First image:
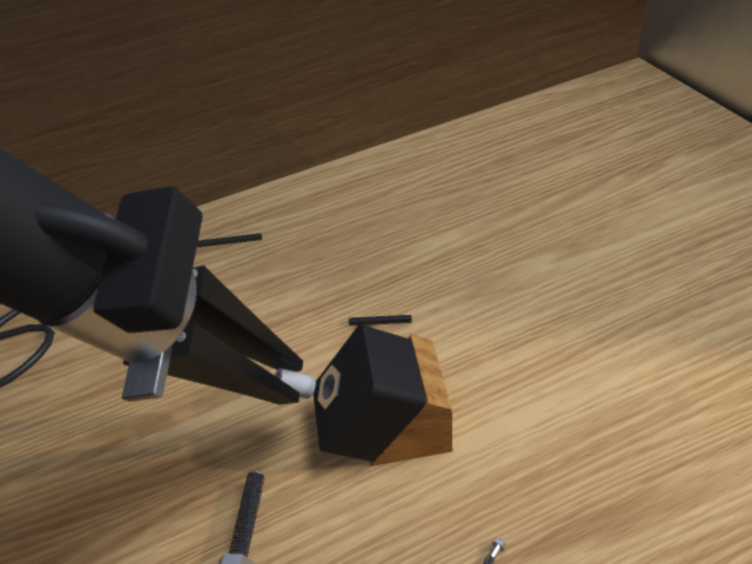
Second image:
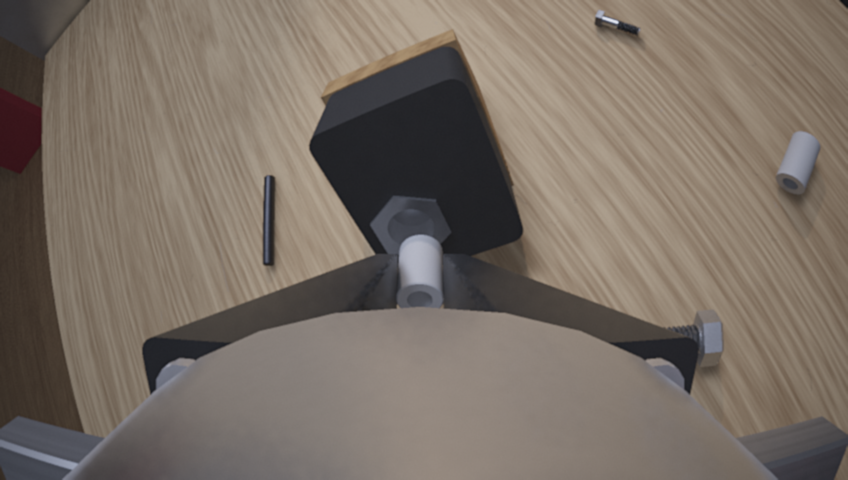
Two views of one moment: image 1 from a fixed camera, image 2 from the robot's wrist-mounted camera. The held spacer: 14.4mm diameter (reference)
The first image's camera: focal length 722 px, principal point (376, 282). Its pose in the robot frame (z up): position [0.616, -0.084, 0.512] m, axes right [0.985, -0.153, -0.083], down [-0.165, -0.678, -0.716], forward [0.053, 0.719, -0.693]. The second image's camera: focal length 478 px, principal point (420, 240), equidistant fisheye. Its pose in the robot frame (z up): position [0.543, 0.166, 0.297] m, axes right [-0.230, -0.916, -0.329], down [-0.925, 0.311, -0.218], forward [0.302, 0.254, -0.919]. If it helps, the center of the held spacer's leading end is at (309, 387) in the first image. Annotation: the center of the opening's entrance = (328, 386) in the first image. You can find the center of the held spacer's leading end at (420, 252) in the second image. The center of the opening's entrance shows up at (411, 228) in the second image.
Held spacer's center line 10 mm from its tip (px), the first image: (296, 384)
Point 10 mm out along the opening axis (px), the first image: (314, 383)
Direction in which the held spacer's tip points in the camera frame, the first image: [0.84, 0.30, 0.46]
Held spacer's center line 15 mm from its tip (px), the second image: (420, 282)
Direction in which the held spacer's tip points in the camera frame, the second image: [0.02, -0.61, 0.79]
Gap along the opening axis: 1.31 cm
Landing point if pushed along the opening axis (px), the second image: (421, 228)
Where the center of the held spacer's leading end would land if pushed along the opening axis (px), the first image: (327, 392)
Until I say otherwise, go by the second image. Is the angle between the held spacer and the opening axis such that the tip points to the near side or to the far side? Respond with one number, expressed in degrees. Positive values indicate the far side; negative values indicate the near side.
1.2
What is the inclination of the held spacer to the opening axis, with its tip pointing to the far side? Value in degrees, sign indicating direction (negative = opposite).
1.2
